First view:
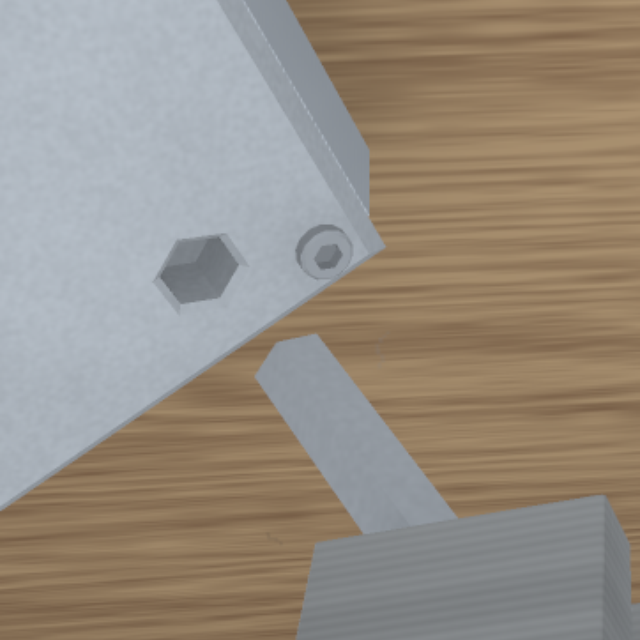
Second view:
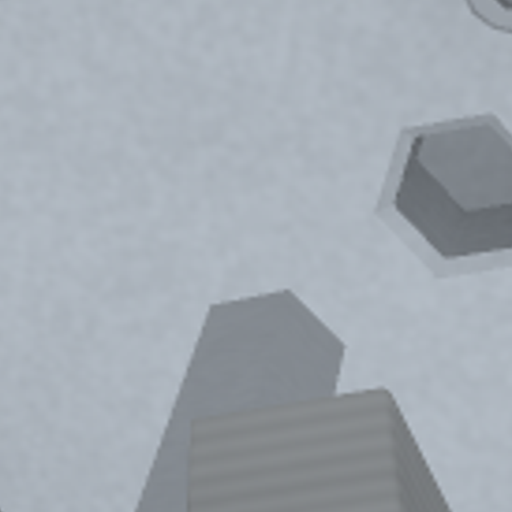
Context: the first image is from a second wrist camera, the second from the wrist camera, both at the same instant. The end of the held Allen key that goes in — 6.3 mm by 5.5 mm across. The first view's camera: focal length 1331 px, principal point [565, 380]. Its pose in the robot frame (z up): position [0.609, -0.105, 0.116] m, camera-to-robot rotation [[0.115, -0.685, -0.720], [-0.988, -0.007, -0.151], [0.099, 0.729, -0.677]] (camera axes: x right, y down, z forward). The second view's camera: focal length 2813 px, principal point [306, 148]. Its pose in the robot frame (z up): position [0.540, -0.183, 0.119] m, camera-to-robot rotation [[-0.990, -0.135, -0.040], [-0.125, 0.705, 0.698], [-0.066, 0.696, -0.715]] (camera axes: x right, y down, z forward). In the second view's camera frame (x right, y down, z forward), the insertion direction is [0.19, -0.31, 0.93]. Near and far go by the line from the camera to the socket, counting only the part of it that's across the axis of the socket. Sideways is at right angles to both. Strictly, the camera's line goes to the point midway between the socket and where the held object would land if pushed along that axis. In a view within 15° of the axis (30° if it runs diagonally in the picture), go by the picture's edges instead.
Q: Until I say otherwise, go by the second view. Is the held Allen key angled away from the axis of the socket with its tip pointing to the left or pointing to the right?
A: Left

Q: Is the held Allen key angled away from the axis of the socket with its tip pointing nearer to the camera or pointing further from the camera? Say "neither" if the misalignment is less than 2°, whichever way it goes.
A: Further
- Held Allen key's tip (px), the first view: [292, 364]
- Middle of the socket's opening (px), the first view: [202, 274]
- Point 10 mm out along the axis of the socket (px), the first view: [241, 331]
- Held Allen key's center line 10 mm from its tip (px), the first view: [352, 447]
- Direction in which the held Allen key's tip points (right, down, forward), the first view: [-0.55, -0.59, 0.60]
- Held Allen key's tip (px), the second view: [267, 358]
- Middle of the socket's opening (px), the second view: [464, 196]
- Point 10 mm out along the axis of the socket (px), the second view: [431, 271]
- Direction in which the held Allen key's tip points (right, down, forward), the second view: [0.09, -0.29, 0.95]
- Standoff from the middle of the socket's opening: 22.5 mm
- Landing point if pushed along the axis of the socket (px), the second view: [367, 177]
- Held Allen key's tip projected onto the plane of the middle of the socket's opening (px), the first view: [194, 229]
